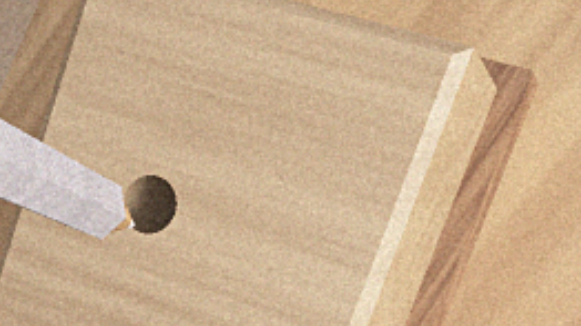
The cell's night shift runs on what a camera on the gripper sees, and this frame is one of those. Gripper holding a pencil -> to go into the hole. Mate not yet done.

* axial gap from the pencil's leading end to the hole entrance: 12 mm

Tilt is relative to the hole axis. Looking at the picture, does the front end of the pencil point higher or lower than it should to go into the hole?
lower

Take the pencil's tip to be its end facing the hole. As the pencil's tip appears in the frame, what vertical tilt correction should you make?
Tip tilted up

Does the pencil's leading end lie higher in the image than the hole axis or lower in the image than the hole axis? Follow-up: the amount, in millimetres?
lower, 3 mm
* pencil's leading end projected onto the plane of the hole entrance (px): x=161, y=229
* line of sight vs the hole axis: 20.9°
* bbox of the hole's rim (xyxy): [122, 175, 176, 233]
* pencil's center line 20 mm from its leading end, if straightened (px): x=69, y=213
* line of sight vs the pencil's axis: 20.3°
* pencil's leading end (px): x=131, y=224

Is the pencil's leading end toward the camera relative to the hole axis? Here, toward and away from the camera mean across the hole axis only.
yes

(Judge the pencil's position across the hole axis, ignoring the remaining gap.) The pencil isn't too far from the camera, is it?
No, it isn't.

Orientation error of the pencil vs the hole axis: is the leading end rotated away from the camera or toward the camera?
away

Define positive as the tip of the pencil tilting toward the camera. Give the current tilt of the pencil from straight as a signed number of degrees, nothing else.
-1.7
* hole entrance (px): x=149, y=204
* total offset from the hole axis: 4 mm
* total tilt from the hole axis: 5.6°
